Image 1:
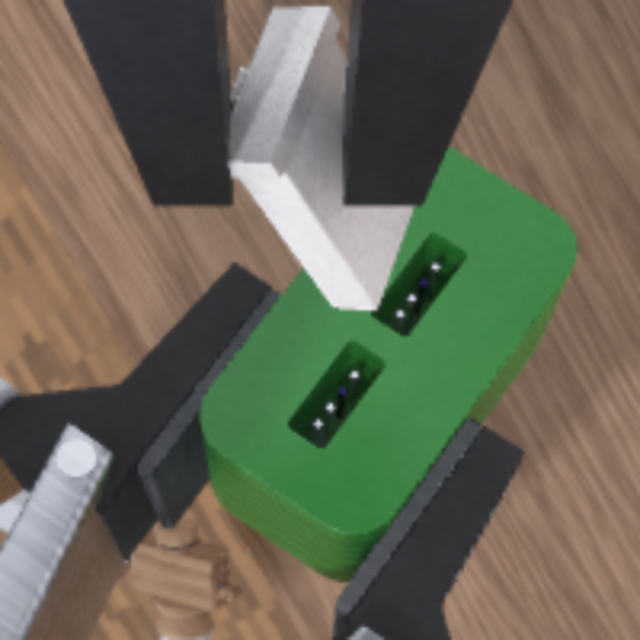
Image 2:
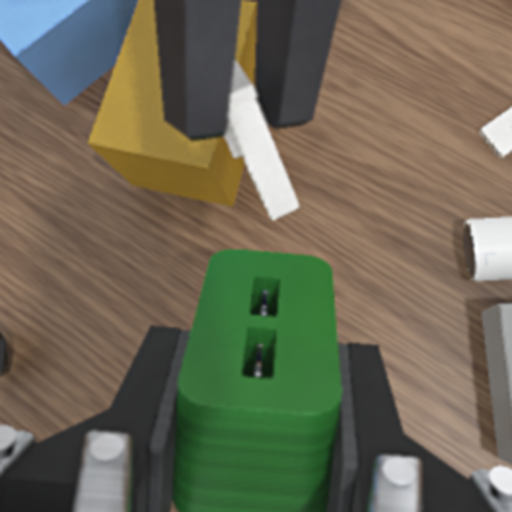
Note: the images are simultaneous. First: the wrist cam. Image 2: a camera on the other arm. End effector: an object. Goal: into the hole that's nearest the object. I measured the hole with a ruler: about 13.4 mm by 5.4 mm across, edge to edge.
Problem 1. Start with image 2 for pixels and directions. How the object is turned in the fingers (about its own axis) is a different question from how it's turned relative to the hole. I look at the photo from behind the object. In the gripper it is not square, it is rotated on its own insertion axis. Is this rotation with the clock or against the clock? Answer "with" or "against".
with
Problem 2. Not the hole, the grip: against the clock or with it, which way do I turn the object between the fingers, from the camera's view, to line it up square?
against
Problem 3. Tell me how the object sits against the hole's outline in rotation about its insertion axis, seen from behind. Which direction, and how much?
Counterclockwise, 16 degrees
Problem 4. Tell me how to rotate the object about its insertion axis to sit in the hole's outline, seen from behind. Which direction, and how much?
Clockwise, 16 degrees
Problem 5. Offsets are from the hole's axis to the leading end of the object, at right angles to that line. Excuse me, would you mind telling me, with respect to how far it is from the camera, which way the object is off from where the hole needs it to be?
Too far from the camera
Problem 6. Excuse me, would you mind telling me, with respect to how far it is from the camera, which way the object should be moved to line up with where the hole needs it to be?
Nearer the camera
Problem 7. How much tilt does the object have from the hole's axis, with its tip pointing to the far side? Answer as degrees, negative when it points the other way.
+9
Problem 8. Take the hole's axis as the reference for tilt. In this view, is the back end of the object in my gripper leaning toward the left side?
Yes
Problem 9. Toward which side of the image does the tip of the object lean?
Right
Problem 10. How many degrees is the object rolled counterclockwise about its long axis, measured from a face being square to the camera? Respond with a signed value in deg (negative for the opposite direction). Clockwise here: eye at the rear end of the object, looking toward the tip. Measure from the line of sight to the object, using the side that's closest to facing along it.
+2
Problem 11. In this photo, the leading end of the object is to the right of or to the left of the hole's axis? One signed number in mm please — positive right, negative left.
+0.6
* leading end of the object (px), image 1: (376, 250)
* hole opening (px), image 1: (337, 394)
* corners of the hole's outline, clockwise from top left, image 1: (350, 338), (388, 362), (322, 451), (284, 425)
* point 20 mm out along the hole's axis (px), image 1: (344, 313)
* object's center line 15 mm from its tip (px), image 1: (312, 149)
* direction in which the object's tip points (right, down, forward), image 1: [0.42, 0.31, 0.85]
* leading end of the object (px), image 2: (276, 196)
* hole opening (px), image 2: (259, 351)
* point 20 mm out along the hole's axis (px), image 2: (269, 246)
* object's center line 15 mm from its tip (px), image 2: (245, 121)
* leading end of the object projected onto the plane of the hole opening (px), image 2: (264, 337)
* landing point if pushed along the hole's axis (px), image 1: (360, 370)
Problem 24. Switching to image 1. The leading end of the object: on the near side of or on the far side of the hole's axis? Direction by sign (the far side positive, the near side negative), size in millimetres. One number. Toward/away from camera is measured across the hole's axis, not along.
+3.2
